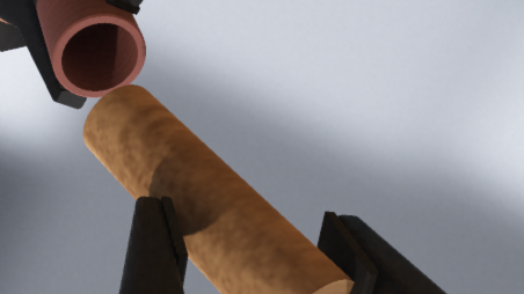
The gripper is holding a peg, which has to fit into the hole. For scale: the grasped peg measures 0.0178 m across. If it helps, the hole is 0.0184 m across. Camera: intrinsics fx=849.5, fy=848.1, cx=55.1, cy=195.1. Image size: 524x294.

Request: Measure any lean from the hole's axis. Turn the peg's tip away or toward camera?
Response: away
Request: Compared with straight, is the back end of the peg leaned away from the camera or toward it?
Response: Away from the camera
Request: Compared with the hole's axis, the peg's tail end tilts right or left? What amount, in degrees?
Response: right, 18 degrees
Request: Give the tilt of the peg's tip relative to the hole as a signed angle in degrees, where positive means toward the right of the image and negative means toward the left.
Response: -18°
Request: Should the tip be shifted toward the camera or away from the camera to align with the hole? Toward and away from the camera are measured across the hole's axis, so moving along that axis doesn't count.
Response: toward
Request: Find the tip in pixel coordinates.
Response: (118, 120)
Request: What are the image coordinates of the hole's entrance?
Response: (99, 58)
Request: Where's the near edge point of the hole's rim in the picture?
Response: (88, 26)
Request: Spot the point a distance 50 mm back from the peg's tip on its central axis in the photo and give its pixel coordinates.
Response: (266, 269)
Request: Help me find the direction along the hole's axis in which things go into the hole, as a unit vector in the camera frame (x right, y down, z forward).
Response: [-0.15, -0.63, 0.76]
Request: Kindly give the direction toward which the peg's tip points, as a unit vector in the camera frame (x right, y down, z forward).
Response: [-0.48, -0.59, 0.64]
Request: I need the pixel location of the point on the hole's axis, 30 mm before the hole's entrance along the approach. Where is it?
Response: (127, 130)
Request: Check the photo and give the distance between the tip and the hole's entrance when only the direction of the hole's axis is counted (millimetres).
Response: 22.7 mm
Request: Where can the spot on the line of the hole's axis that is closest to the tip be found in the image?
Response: (119, 111)
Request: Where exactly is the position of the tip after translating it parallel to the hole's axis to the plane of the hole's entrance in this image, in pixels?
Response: (98, 66)
